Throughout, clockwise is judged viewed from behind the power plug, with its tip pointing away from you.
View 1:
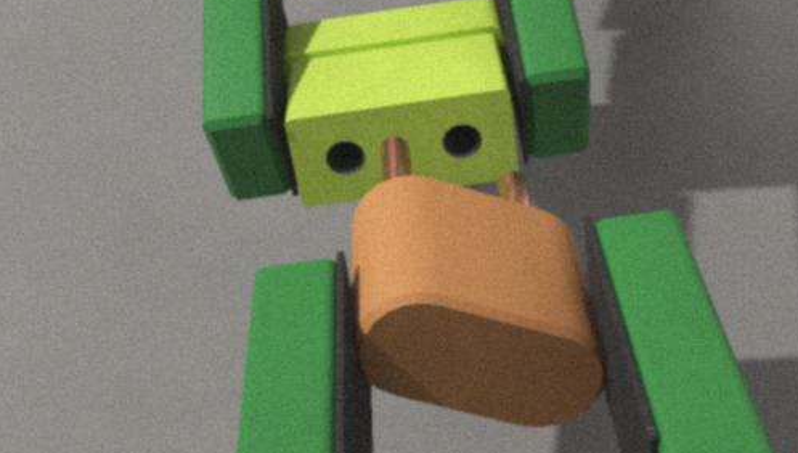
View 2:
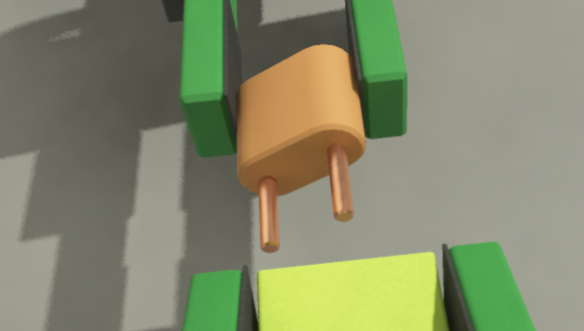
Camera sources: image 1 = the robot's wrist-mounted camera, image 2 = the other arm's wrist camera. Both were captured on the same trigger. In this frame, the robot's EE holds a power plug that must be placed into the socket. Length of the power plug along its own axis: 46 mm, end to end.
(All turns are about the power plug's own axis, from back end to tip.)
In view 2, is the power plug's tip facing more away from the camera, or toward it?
toward

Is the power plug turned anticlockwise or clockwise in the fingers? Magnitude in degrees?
28° clockwise
